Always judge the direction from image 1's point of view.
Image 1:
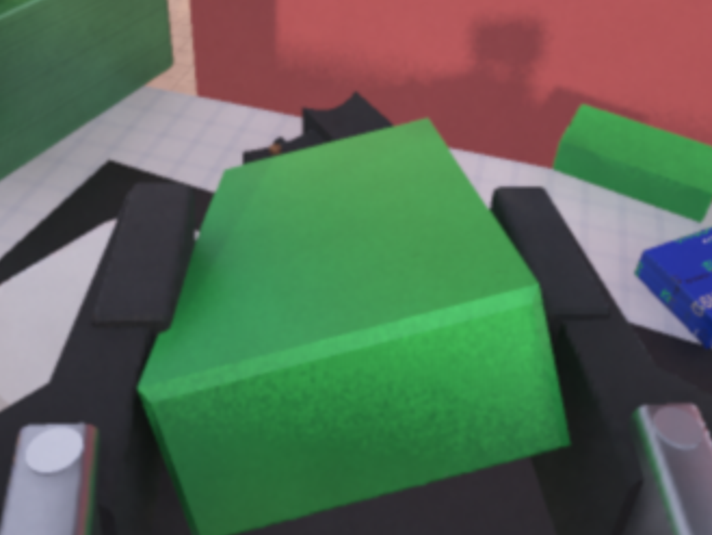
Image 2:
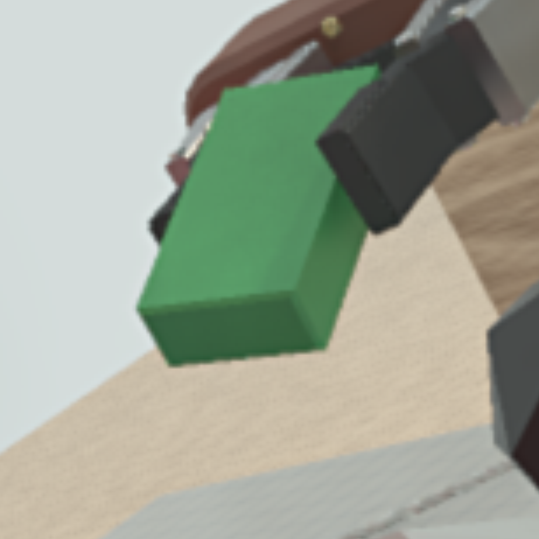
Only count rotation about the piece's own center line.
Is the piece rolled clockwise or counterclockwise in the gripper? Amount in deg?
counterclockwise, 16°
